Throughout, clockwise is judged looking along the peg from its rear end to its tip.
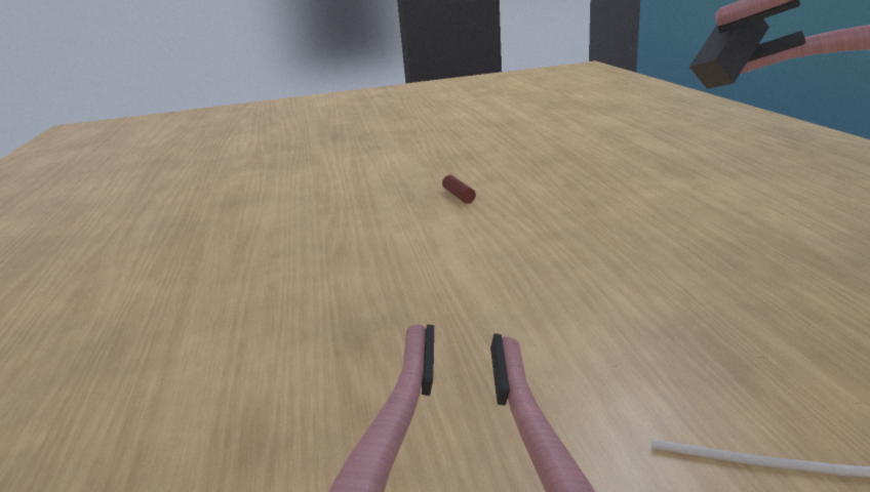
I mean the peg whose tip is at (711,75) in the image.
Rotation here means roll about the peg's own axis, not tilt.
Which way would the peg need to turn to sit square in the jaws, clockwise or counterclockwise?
counterclockwise
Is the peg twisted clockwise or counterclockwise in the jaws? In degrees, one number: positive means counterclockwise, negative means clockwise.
-22
